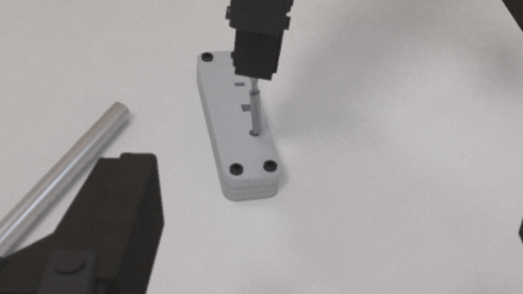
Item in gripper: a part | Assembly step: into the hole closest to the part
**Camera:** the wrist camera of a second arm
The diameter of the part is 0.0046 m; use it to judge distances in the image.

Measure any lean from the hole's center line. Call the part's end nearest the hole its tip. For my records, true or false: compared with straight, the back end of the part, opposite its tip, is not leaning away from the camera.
True

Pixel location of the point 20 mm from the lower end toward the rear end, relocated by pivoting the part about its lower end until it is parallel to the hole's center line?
[261, 96]

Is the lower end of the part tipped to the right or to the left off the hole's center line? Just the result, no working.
Right

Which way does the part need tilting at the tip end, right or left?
Left

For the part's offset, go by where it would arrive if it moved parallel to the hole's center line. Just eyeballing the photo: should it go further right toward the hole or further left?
It should go further left.

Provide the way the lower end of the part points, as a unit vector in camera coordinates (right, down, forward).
[0.03, 0.59, 0.81]

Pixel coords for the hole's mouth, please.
[254, 133]

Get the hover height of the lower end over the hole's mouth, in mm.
3.1 mm

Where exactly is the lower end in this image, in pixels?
[257, 130]

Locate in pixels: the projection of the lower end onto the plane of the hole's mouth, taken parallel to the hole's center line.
[256, 135]

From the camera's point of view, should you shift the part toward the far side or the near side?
The far side

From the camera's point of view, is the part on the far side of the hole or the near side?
The near side
